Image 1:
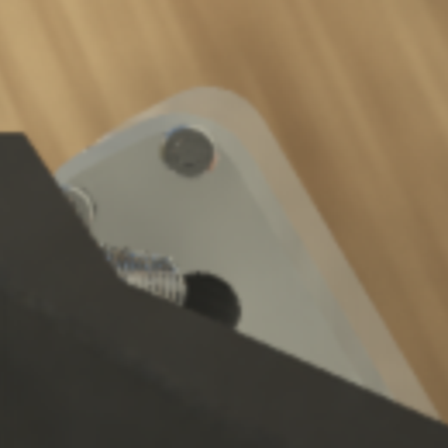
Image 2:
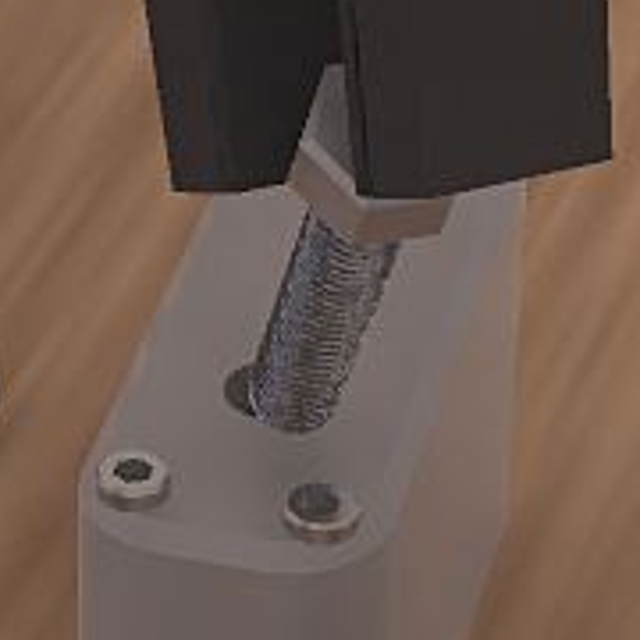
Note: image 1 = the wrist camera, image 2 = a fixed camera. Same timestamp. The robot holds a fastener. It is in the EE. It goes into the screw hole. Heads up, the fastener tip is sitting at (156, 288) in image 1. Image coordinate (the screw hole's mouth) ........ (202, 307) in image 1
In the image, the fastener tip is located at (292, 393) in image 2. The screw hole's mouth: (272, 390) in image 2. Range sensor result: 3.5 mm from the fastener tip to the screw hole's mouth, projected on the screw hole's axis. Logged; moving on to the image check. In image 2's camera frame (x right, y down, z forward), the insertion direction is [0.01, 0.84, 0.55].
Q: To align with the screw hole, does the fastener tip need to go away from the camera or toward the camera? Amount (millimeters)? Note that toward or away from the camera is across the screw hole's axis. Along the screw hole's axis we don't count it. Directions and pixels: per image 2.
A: 5.2 mm away
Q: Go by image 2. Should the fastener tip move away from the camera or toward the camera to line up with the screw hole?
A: away
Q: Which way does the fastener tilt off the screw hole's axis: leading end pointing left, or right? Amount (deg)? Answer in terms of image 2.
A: 7.8° left
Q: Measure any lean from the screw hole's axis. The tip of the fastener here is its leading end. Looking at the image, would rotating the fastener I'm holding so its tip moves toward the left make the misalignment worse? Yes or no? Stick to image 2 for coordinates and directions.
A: Yes
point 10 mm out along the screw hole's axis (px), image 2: (274, 295)
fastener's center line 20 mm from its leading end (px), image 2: (328, 295)
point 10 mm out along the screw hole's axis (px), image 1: (194, 333)
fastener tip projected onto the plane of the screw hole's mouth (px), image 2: (291, 426)
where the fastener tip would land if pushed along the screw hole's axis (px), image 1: (160, 281)
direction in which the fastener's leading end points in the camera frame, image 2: [-0.10, 0.45, 0.89]
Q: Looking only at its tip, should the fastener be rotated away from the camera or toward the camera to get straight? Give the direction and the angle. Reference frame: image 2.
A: Toward the camera, 29.5°
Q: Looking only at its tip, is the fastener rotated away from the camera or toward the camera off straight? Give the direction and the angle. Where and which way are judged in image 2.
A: Away from the camera, 29.5°
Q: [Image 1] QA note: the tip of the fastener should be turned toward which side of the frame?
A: Left
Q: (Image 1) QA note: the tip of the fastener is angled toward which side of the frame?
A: Right
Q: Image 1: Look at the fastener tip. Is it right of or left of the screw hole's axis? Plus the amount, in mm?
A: 5.4 mm left
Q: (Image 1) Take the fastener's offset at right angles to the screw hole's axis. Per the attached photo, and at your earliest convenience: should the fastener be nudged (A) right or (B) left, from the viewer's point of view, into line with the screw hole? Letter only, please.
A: A
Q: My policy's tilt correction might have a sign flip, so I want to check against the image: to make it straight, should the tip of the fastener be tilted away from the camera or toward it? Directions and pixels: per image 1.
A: The tip should be tilted toward the camera.
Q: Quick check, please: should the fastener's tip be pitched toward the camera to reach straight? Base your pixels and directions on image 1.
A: Yes
